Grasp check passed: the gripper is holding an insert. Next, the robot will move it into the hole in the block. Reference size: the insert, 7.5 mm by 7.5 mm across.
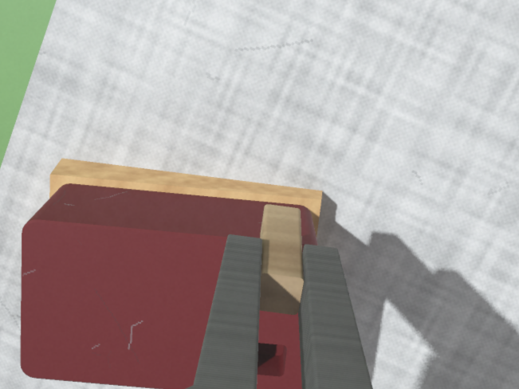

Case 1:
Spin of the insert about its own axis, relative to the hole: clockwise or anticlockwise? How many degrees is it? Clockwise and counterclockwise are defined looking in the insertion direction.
2 degrees clockwise
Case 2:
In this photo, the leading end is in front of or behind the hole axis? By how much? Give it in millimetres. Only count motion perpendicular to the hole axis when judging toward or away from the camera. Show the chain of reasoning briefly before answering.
Leading end at [280, 222], hole at [268, 359]
Gap along the axis ≈ 9.8 mm
Pushed straight in, it lands at [279, 207]
Its miss has a component of 151.1 px toward the viewer
Scale that way ≈ 4.06 px/mm
Offset = 151.1 / 4.06 = 37.2 mm
Answer: 37.2 mm in front
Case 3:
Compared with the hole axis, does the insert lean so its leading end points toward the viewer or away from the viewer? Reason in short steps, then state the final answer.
If it were straight, the insert would be seen about 19° from end-on
It's seen about 26° from end-on
Its back end leans 26 - 19 = 7° away from the viewer, so its leading end points toward the viewer
Answer: toward
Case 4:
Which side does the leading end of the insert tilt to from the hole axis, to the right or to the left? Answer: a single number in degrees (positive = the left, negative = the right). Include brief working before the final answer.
Leading end at [280, 222]
20 mm back along its center line: [279, 271]
If it were straight, that would be at [283, 258]
The difference has a component of 4.0 px to the left
At about 5.5 px/mm, that's 4.0 / 5.5 = 0.7 mm
Its back end leans asin(0.7 / 20) = 2° that way, so its leading end points to the right
Answer: -2
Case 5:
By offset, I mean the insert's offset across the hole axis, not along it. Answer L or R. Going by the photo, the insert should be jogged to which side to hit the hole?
L
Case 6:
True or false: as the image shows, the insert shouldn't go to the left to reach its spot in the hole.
False
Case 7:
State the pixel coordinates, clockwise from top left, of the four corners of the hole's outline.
[252, 342], [287, 345], [283, 376], [248, 373]
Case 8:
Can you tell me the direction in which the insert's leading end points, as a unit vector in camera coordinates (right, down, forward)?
[0.04, -0.38, 0.92]
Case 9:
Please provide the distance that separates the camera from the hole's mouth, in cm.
17.5 cm
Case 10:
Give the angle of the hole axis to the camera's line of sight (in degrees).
30
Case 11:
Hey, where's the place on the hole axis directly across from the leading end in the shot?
[268, 382]
